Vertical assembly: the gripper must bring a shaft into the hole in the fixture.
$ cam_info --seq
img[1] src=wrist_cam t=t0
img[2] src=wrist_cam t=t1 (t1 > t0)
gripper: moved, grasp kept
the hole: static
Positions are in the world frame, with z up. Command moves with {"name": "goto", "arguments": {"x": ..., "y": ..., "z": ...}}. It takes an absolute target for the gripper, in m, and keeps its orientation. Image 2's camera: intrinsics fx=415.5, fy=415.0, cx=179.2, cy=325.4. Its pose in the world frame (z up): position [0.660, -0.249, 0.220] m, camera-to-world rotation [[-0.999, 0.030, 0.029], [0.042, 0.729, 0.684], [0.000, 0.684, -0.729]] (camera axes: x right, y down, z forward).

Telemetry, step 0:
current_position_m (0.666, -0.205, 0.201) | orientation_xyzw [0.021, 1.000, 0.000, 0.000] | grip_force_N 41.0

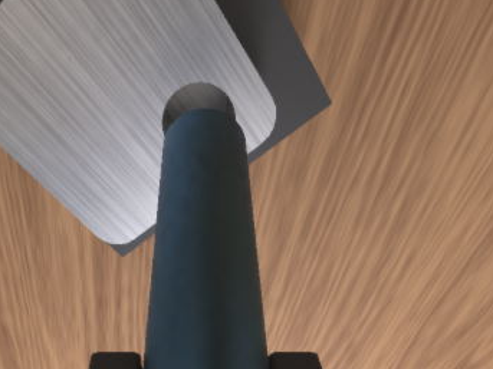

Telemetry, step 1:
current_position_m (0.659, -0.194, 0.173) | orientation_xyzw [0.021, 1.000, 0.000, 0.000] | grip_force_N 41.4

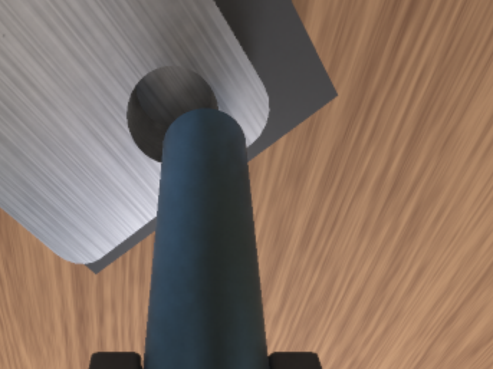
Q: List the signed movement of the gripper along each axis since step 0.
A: (-0.007, 0.011, -0.028)
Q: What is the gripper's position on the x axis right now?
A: 0.659
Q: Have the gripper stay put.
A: {"name": "goto", "arguments": {"x": 0.659, "y": -0.194, "z": 0.173}}
